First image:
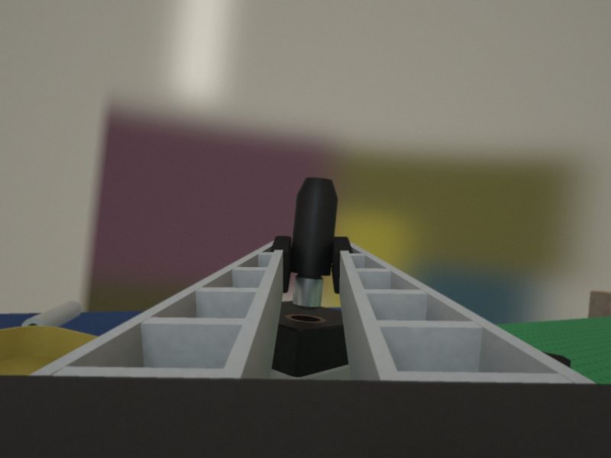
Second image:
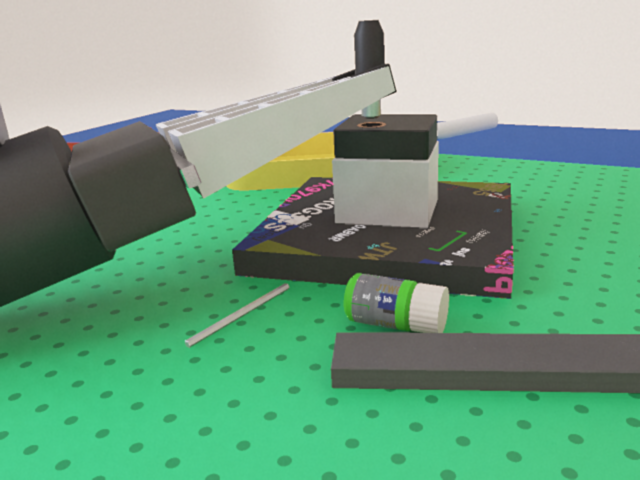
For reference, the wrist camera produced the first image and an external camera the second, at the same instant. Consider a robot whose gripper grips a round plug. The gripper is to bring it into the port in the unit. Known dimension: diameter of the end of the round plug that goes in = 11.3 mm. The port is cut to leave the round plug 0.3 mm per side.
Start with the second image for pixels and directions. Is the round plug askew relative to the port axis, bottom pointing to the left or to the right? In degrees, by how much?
Right, 0.3°

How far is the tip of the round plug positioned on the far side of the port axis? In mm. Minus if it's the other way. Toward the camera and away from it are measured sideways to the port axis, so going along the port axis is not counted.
0
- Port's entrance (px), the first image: (305, 318)
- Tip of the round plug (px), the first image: (306, 308)
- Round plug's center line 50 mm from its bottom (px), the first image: (318, 183)
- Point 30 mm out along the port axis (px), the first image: (313, 243)
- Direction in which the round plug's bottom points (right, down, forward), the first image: [-0.10, 0.99, -0.01]
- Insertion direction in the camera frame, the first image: [-0.10, 0.99, -0.02]
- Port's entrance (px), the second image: (371, 124)
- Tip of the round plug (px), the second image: (371, 117)
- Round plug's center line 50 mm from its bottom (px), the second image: (368, 23)
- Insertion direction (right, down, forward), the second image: [0.05, 0.93, 0.37]
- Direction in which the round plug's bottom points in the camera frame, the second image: [0.06, 0.93, 0.37]
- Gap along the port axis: 4 mm
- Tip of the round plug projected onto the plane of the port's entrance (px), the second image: (371, 124)
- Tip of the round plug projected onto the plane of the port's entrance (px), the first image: (305, 318)

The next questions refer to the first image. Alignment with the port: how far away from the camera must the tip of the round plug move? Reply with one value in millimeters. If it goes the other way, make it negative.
0

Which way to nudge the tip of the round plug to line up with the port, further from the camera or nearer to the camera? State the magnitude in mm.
0 mm
